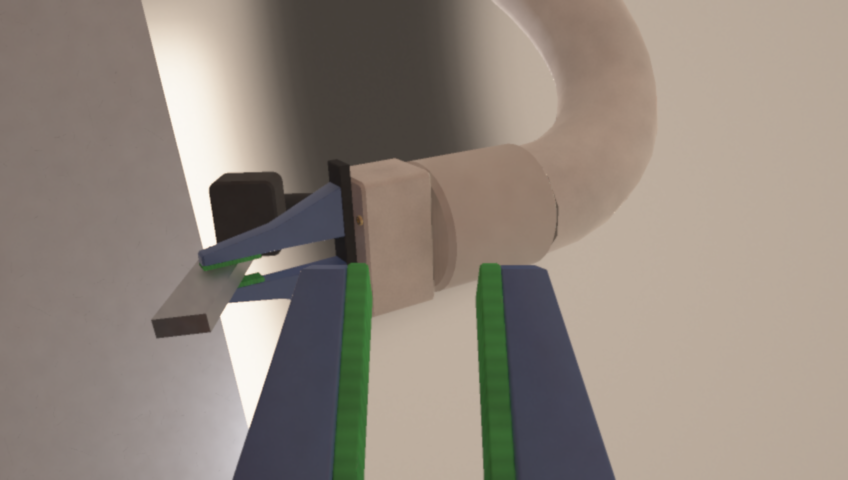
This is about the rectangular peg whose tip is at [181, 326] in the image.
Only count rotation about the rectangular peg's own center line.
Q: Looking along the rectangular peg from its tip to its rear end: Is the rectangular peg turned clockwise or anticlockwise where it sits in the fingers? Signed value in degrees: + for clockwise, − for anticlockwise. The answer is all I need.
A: -5

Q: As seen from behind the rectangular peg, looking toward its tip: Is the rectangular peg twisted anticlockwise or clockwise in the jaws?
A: clockwise
